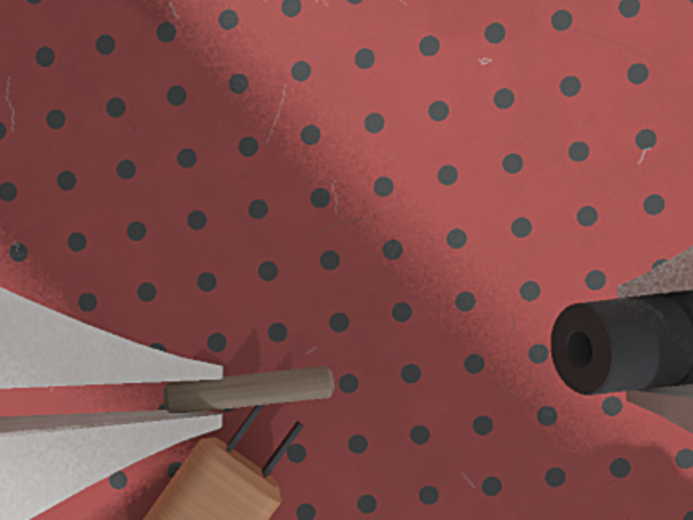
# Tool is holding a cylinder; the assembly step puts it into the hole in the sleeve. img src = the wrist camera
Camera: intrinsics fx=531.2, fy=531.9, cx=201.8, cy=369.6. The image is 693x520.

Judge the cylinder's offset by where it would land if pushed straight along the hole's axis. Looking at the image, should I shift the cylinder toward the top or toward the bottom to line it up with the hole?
Shift it toward the top of the image.
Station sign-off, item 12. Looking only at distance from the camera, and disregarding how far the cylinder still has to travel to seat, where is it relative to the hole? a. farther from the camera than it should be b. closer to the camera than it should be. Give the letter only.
b
